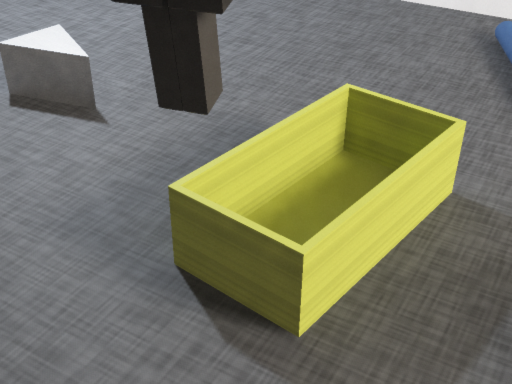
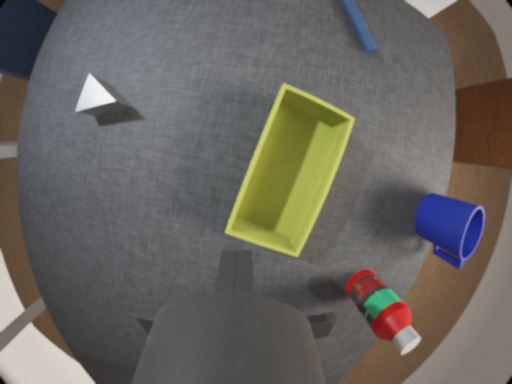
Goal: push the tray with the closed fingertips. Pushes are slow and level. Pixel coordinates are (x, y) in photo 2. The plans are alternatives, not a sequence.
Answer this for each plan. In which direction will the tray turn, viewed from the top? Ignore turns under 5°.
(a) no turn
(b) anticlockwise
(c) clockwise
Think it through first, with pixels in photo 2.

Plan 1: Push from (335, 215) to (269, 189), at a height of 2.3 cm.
Center of mass: (287, 171)
Looking along the push, its line passes 2.4 cm left of the center of mass.
Pushing on the left turns it clockwise.
Answer: c

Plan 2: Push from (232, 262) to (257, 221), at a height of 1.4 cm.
Center of mass: (287, 171)
Looking along the push, its line passes 0.1 cm right of the center of mass.
That leaves almost no lever to turn it.
Answer: a
